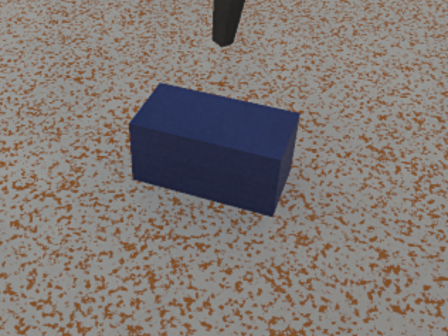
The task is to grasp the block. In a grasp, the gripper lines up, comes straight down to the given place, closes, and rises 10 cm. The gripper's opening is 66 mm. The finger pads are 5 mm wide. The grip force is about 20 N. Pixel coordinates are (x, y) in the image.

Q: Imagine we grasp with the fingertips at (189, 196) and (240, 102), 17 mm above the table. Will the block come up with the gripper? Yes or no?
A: Yes
